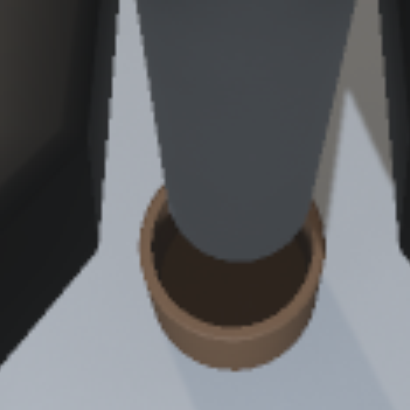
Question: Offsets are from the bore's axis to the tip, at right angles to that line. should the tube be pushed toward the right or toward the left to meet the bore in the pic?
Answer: toward the left
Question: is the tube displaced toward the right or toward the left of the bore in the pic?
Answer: toward the right
